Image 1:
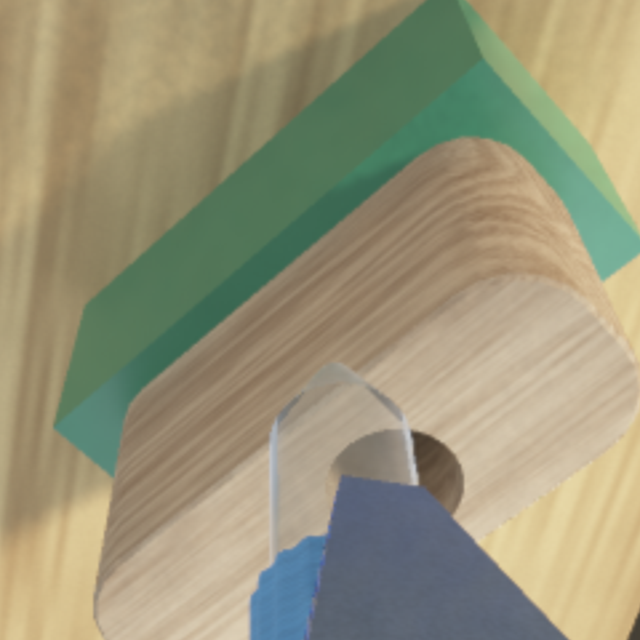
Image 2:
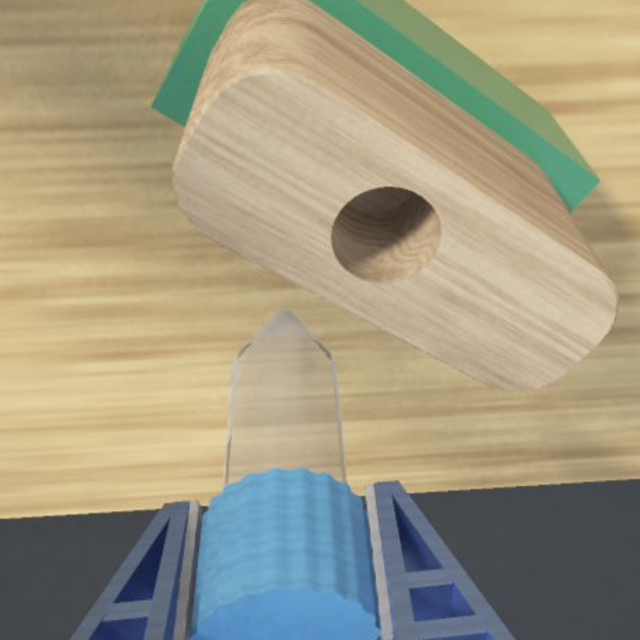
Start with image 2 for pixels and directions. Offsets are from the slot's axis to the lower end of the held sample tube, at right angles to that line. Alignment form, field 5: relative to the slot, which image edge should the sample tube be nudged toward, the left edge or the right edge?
Right edge

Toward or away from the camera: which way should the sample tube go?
Toward the camera

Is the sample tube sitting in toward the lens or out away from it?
out

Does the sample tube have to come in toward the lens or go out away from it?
in
